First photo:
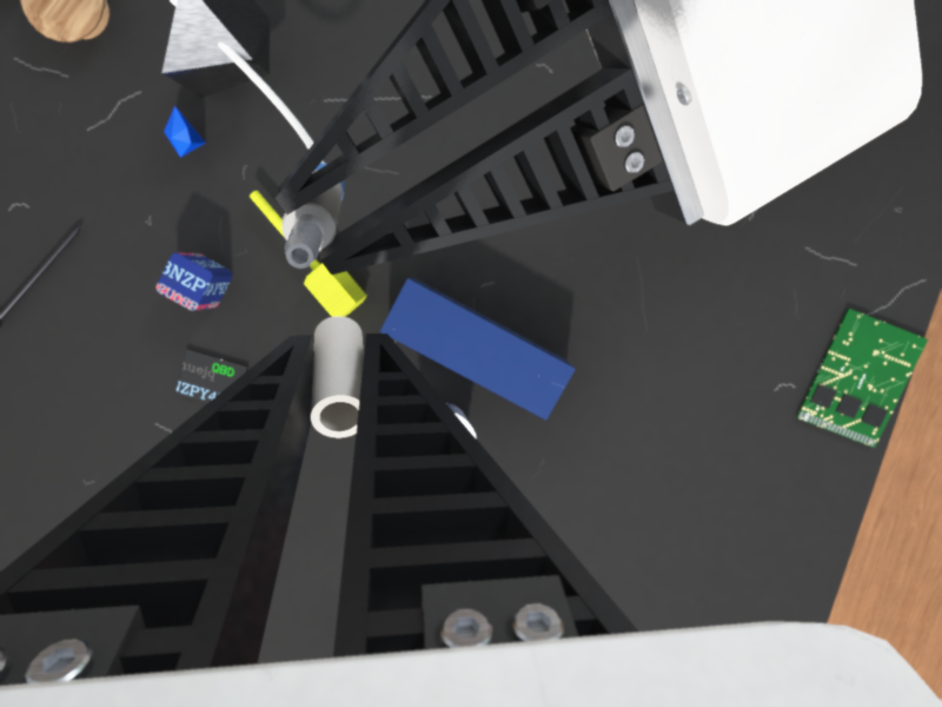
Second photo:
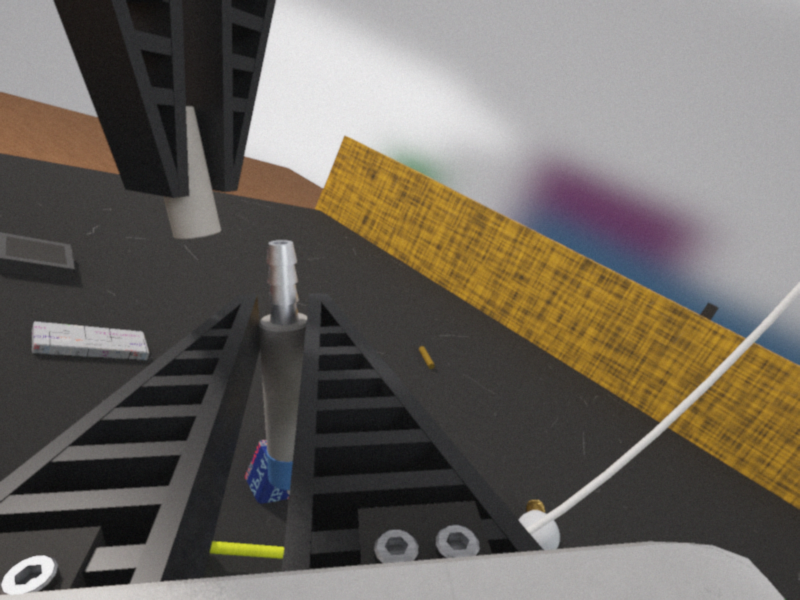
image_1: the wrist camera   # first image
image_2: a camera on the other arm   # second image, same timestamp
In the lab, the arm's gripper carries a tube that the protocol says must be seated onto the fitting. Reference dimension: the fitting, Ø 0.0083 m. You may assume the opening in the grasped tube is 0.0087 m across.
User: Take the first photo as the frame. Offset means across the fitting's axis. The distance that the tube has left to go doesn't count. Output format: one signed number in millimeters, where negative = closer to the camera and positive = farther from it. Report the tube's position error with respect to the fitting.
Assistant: 18.5

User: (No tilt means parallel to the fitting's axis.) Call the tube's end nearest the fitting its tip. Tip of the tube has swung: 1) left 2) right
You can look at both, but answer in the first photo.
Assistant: 1

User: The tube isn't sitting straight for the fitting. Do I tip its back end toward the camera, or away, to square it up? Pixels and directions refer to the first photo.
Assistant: Toward

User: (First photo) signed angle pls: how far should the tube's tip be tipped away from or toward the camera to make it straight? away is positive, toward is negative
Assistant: +6°

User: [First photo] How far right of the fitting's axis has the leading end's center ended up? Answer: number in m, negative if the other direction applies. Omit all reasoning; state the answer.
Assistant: 0.0132

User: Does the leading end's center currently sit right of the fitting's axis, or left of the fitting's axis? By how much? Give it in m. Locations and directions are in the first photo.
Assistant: 0.0132 m right
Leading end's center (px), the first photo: [338, 335]
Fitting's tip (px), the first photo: [299, 255]
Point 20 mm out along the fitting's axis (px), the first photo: [289, 286]
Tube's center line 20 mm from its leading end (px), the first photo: [339, 382]
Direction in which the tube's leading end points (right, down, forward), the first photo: [-0.18, -0.58, 0.80]
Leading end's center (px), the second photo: [198, 234]
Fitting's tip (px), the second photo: [280, 242]
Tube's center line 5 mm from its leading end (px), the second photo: [193, 216]
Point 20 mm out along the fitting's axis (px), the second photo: [276, 167]
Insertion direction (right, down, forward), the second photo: [-0.03, 0.95, 0.32]
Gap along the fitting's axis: 0.0015 m
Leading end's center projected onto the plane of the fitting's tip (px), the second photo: [198, 240]
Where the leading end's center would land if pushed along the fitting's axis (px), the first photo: [338, 332]

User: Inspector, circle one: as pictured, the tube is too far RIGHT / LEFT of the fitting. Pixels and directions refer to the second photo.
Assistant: Left

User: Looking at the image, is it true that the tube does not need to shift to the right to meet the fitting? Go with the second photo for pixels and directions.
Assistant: No
